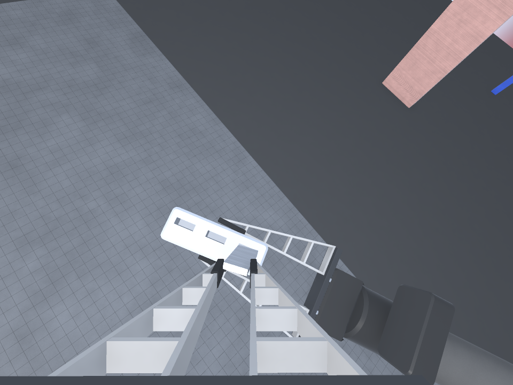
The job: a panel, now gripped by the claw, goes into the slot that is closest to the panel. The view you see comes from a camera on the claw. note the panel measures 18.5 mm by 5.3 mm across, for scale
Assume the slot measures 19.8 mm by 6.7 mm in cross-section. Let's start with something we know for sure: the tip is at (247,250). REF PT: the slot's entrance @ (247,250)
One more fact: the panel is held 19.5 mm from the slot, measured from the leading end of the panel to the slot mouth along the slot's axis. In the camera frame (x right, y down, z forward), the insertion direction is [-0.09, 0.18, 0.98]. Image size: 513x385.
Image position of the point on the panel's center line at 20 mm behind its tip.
(242,257)
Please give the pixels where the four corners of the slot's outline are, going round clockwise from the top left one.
(239,243), (257,251), (255,257), (236,249)
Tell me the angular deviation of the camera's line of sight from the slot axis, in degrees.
4
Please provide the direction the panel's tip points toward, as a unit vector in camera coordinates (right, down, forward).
[0.17, -0.07, 0.98]
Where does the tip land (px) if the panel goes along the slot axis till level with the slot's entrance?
(246,249)
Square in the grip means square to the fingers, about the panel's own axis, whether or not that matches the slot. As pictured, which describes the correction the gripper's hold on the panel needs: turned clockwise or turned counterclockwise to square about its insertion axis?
It needs to be turned counterclockwise.
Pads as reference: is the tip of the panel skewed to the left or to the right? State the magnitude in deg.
11° right
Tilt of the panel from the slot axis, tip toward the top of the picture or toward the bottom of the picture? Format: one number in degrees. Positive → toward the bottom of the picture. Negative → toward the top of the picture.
-14
